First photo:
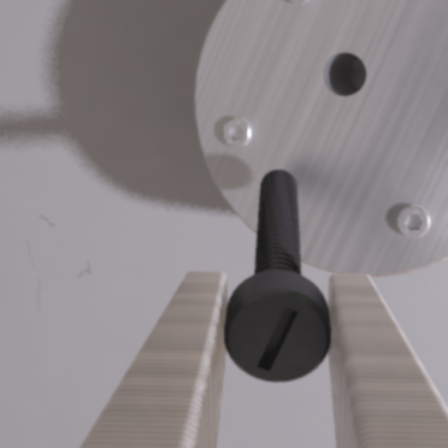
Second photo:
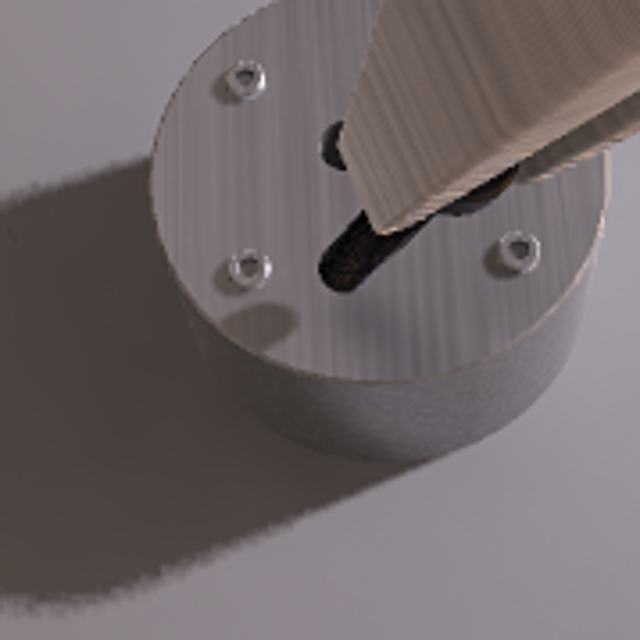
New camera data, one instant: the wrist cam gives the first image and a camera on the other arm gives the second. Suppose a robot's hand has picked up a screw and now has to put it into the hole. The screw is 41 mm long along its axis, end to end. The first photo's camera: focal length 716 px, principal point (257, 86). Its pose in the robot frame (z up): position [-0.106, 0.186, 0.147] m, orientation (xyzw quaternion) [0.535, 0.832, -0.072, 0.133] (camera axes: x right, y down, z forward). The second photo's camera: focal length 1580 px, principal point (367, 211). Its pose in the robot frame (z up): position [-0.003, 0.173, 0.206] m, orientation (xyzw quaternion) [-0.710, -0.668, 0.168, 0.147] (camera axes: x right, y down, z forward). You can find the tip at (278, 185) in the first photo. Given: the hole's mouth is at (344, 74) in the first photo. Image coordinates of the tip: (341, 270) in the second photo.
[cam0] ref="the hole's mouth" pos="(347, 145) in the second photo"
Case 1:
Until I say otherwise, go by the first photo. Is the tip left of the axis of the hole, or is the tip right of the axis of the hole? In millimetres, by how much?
left, 9.3 mm

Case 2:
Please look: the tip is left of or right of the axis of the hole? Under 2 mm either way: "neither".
left

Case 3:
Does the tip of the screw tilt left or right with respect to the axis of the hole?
left

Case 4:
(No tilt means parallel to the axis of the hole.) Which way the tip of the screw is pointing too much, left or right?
It points too much to the left.

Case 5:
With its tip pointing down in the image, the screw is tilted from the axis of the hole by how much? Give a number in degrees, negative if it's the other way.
-14

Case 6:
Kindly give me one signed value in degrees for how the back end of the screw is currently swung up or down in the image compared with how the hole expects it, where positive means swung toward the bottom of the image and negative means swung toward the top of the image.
+14°

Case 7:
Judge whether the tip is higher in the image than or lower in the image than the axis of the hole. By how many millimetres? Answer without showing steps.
lower, 17.6 mm

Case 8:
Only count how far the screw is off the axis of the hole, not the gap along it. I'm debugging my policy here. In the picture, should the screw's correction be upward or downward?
Upward
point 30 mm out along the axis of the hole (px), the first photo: (300, 75)
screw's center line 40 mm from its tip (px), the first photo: (277, 336)
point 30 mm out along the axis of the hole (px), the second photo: (332, 15)
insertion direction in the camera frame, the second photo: [0.04, 0.43, 0.90]
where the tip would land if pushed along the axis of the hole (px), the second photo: (344, 292)
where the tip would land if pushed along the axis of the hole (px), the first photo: (289, 179)
